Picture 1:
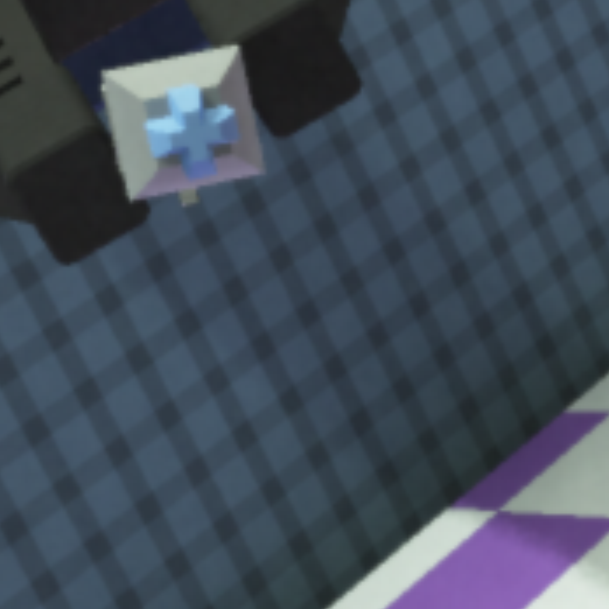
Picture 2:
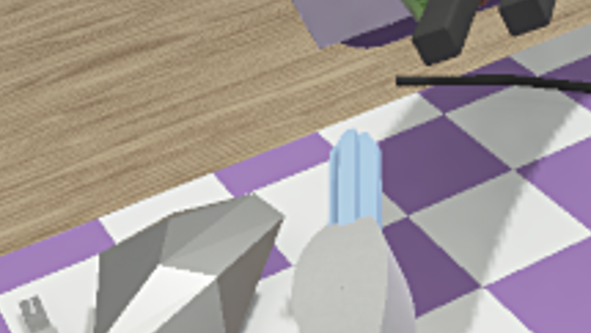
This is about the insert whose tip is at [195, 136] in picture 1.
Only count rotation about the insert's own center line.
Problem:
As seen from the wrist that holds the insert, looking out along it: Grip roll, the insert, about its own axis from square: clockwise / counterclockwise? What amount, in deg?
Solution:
Counterclockwise, 19°
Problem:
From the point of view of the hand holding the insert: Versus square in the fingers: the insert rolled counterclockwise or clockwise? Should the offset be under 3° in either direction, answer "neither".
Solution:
Counterclockwise
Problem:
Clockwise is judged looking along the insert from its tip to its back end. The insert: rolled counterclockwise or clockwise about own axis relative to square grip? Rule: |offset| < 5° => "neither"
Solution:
Clockwise
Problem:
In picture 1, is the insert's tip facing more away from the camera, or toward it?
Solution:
Toward
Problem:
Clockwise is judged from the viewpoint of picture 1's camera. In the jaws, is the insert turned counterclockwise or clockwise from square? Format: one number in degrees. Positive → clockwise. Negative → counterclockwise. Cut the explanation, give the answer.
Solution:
19
